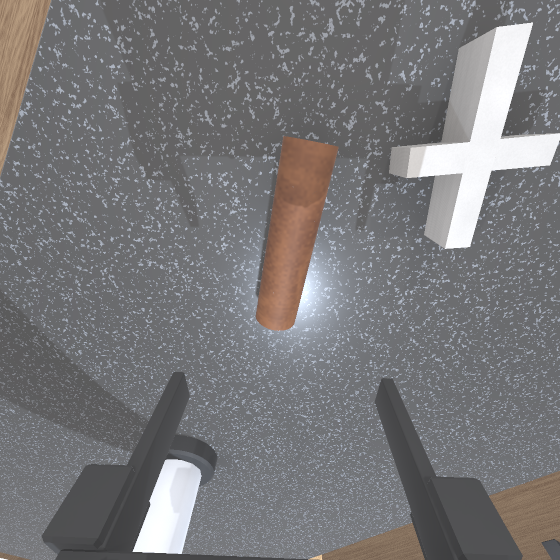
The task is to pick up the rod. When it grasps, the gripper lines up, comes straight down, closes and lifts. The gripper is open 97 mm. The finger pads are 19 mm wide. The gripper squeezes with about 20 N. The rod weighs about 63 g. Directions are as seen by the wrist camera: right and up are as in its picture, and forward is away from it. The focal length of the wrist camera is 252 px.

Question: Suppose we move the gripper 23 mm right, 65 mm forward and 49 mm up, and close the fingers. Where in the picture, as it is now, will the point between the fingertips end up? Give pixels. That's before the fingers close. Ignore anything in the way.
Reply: (311, 287)

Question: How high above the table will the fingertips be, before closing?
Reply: 14 mm

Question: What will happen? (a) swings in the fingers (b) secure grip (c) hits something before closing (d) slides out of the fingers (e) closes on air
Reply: b
